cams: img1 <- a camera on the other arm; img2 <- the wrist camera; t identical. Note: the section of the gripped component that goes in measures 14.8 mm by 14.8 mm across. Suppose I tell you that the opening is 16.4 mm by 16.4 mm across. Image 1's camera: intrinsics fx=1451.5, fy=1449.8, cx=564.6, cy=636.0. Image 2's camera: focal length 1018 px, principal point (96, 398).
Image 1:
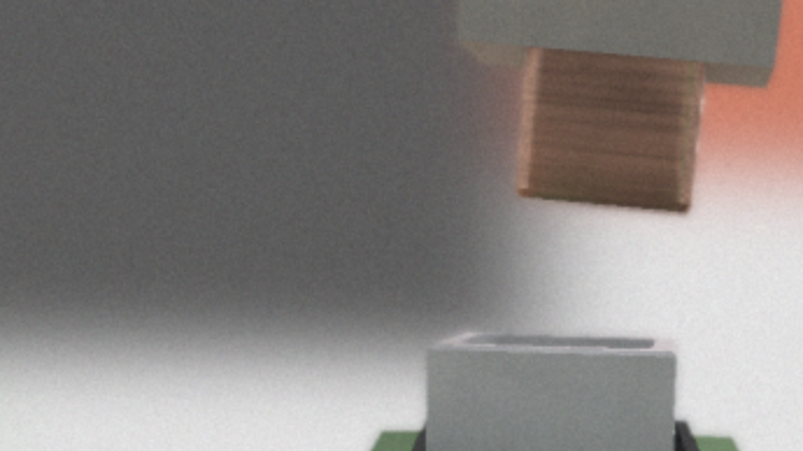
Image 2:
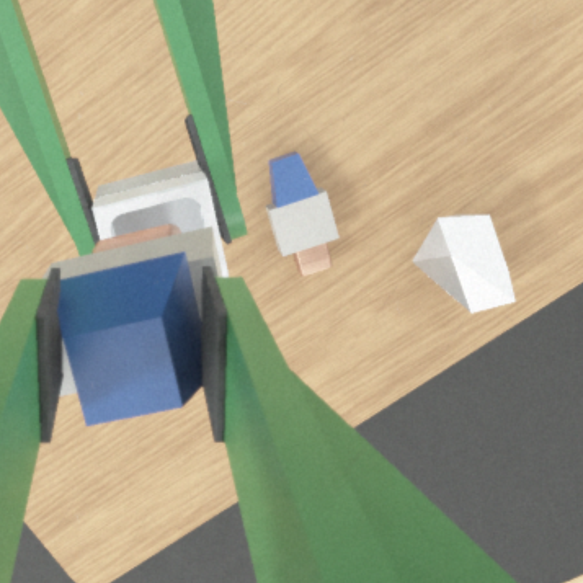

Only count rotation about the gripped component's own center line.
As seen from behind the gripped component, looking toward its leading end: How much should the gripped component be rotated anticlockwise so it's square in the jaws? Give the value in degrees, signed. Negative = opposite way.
-13
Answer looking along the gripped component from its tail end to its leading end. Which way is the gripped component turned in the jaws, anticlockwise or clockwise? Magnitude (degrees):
13° anticlockwise
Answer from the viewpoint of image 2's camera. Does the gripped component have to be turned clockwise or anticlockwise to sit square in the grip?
clockwise
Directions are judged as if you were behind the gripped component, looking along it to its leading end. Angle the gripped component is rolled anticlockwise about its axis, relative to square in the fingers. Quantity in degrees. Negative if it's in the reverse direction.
13
